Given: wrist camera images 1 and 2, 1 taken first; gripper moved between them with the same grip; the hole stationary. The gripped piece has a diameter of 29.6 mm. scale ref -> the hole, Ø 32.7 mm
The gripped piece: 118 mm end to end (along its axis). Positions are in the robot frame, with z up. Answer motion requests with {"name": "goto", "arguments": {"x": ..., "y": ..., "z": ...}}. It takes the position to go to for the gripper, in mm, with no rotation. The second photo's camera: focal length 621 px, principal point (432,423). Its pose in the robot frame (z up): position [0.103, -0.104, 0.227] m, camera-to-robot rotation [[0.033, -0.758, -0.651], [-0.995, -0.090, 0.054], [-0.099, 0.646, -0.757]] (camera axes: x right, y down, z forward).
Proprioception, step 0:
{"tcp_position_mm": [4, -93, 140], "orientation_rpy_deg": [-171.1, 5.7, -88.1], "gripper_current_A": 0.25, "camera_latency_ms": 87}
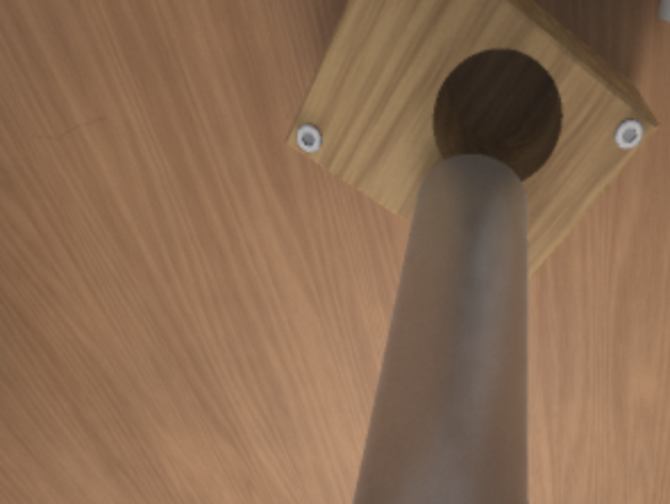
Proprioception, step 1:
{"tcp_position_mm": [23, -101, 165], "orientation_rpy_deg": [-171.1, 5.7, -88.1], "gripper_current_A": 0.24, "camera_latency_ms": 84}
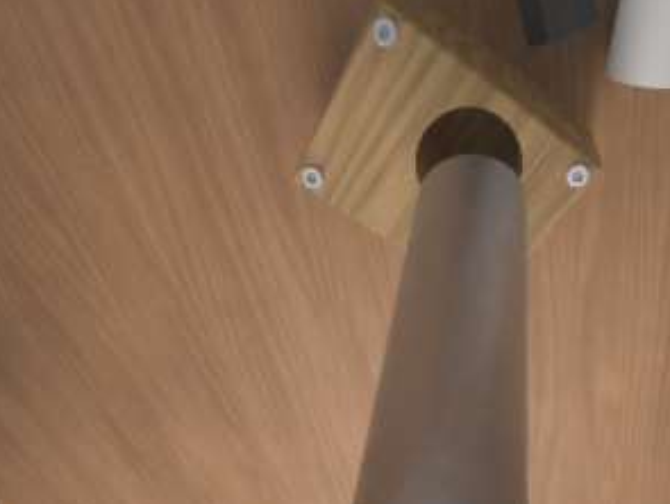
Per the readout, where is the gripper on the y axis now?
-101 mm

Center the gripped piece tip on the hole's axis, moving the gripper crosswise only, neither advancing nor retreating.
{"name": "goto", "arguments": {"x": 24, "y": -98, "z": 165}}
